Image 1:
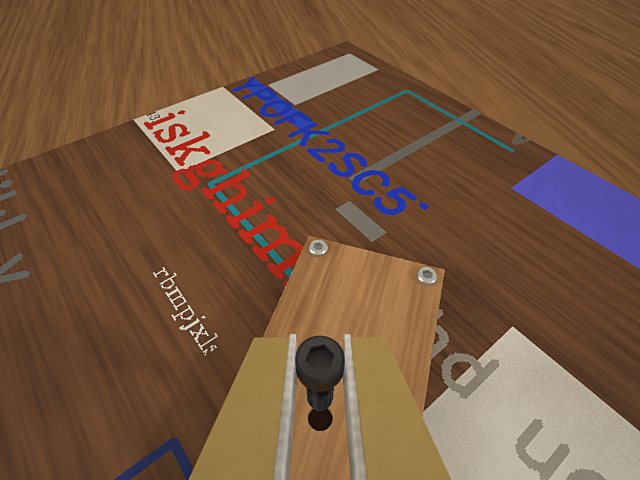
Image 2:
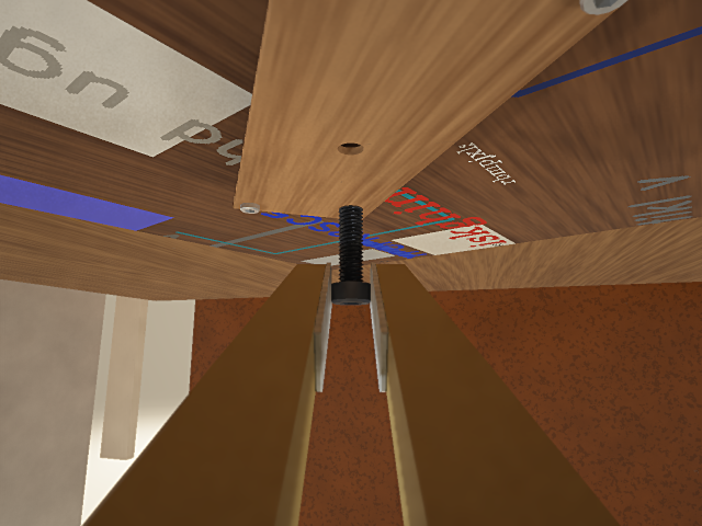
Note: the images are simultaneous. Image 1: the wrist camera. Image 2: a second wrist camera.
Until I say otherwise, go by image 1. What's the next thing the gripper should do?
It's lined up and straight, so guide it straight in.
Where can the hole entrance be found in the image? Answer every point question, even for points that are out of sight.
[320, 417]
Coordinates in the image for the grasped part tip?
[320, 397]
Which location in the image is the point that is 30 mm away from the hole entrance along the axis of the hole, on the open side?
[320, 374]
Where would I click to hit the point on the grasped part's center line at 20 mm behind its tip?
[319, 363]
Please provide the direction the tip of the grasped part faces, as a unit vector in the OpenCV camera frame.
[0.00, 0.63, 0.77]
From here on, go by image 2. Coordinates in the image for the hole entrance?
[350, 149]
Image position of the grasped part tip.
[350, 208]
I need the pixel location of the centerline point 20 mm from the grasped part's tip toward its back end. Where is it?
[351, 291]
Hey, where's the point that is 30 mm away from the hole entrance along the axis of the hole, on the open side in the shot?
[350, 268]
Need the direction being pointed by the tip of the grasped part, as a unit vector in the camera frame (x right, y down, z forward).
[0.00, -0.98, 0.19]
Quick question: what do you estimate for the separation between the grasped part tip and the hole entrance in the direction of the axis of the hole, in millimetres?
15 mm
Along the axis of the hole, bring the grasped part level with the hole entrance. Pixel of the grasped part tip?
[350, 149]
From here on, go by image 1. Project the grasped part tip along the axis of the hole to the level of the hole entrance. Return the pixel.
[320, 417]
